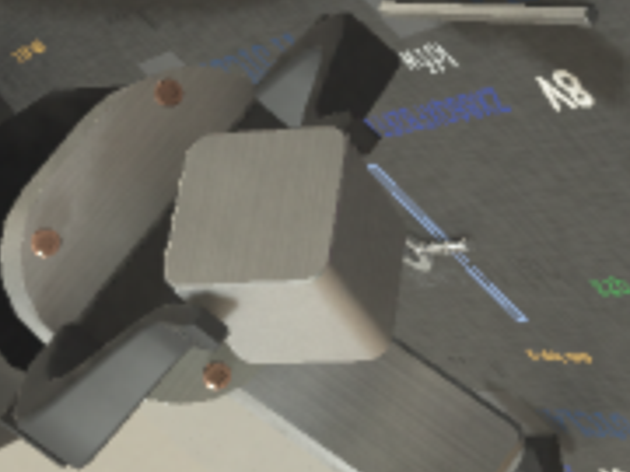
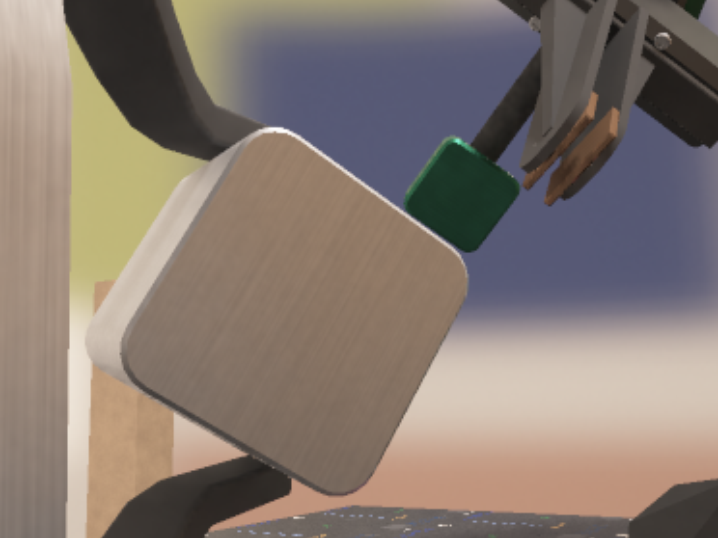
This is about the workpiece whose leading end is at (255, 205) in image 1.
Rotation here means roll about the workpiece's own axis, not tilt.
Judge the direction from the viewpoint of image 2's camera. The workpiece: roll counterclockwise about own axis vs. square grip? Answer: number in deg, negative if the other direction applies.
-31
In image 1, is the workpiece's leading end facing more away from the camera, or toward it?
toward
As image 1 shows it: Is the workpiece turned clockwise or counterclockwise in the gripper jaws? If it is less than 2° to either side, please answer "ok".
counterclockwise
